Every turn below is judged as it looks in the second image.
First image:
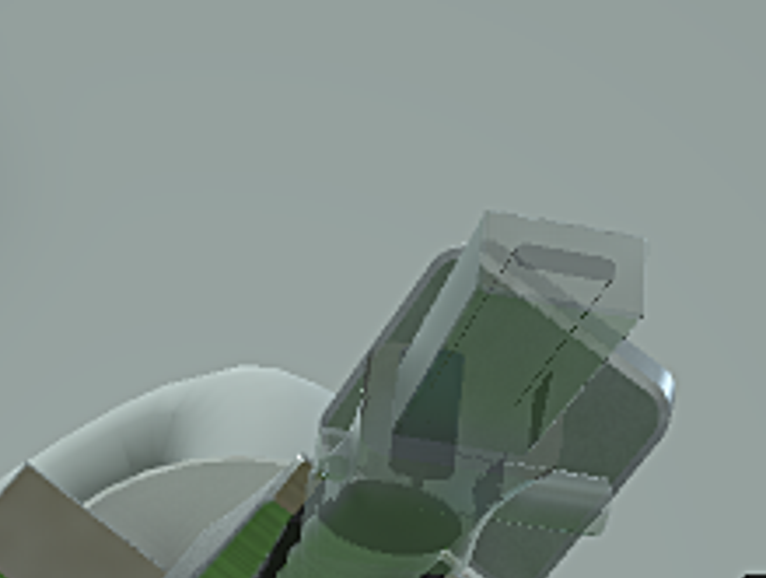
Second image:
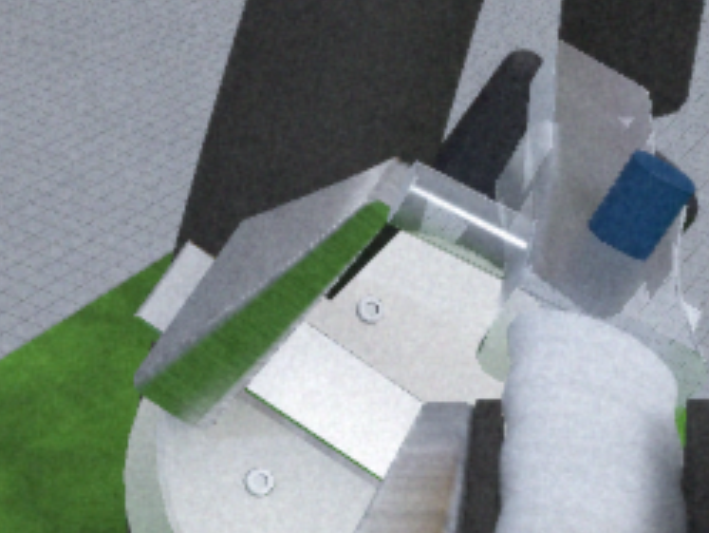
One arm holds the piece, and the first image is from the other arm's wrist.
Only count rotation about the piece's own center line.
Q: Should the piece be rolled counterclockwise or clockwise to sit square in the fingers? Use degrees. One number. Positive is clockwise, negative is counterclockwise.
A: -30.3

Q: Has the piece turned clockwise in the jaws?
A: yes

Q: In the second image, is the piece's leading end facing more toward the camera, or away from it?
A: away
